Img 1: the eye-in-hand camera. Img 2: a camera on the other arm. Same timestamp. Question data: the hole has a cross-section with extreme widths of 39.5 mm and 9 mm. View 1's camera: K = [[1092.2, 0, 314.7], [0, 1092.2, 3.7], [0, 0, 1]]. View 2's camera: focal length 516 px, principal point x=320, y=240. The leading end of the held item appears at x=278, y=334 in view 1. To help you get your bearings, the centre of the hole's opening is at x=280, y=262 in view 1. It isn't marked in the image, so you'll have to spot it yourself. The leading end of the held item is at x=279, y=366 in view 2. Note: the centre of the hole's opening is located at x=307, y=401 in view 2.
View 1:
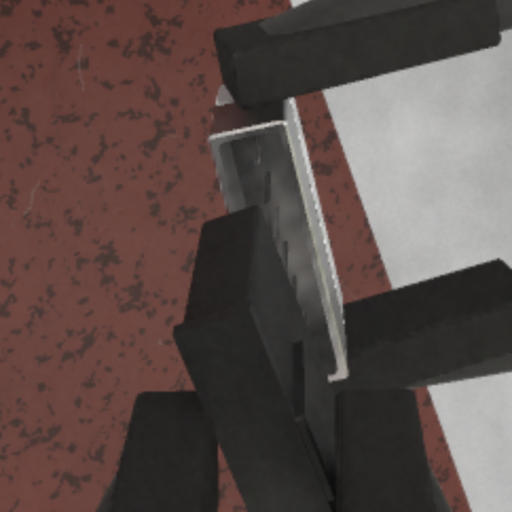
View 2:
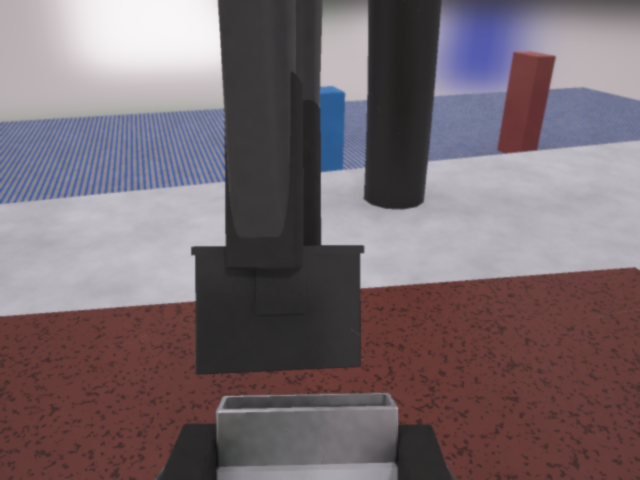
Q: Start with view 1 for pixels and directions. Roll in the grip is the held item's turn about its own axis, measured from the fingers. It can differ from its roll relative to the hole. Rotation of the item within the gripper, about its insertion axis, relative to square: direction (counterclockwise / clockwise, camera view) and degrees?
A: counterclockwise, 19°
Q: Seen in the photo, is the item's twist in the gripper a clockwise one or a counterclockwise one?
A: It's a counterclockwise twist.
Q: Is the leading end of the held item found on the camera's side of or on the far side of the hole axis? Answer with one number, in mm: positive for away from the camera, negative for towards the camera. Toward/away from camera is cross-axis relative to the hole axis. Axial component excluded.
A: +6.9
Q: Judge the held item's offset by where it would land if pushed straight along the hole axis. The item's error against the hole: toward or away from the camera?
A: Away
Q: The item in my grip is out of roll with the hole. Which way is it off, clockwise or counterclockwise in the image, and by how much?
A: Counterclockwise, by 7°.
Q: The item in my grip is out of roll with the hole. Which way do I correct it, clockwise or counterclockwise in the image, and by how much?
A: Clockwise, by 7°.
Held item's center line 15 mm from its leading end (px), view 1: x=276, y=398
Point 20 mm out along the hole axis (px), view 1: x=277, y=336
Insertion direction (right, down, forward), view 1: [-0.02, -0.25, 0.97]
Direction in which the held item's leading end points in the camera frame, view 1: [-0.02, -0.25, 0.97]
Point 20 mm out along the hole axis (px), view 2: x=306, y=318
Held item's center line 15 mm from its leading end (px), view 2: x=278, y=304
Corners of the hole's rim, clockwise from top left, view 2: x=226, y=397, x=385, y=394, x=392, y=405, x=221, y=409
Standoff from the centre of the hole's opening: 8.0 mm
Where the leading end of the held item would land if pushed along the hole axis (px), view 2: x=279, y=399
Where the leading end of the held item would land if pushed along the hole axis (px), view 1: x=279, y=304
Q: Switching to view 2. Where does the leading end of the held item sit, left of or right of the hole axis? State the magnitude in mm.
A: 6.7 mm left
